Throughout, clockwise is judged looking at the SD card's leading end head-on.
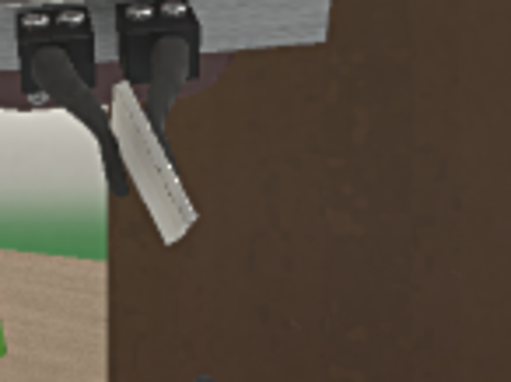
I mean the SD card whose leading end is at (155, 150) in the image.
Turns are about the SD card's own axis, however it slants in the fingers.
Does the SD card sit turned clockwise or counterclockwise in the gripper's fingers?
counterclockwise
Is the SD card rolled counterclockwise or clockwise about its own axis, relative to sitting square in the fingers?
counterclockwise
